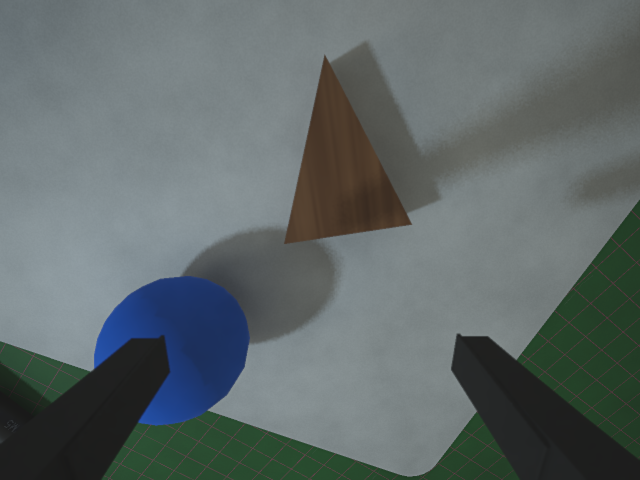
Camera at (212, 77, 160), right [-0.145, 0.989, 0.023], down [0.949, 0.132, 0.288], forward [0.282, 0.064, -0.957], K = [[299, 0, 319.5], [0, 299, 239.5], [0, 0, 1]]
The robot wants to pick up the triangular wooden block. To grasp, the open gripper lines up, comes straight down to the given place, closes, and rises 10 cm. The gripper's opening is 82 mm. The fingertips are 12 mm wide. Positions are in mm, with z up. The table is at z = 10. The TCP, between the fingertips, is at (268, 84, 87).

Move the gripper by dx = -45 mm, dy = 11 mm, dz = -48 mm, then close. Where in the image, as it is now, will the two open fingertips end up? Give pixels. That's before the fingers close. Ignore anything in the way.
(251, 182) and (455, 184)

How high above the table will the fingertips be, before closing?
29 mm

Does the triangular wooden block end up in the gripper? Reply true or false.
false
